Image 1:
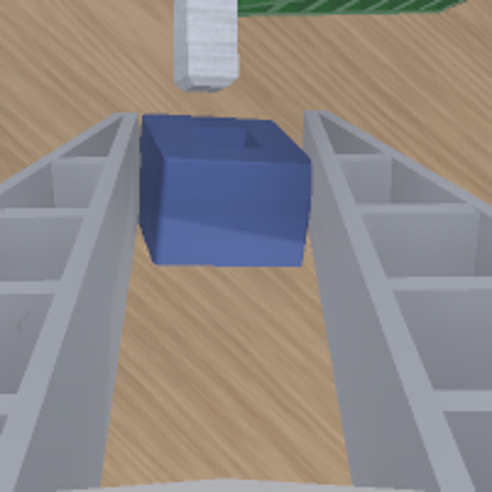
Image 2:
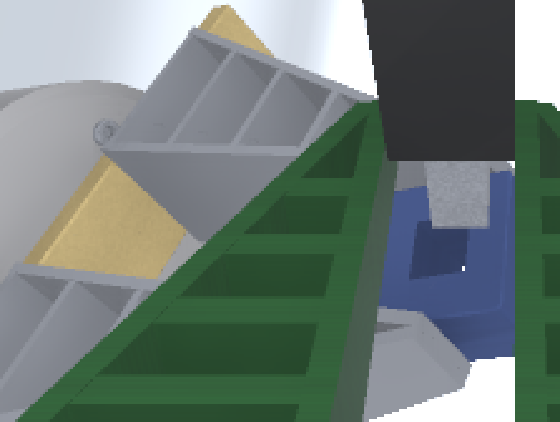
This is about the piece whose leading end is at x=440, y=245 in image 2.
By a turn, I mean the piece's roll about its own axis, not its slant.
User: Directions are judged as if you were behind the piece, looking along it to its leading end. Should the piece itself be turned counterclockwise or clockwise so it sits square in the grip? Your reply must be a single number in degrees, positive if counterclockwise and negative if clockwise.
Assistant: 14
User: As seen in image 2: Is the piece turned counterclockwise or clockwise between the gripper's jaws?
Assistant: Counterclockwise
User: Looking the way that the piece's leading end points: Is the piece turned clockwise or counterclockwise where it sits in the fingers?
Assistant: Clockwise
